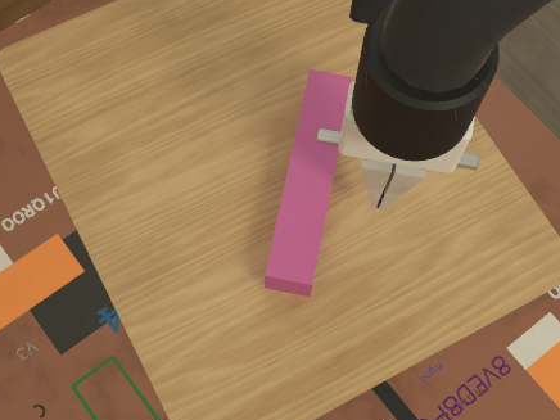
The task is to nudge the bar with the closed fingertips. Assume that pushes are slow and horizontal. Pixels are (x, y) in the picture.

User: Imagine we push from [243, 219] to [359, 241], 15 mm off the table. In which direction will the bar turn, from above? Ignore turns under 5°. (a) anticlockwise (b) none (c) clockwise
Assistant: a
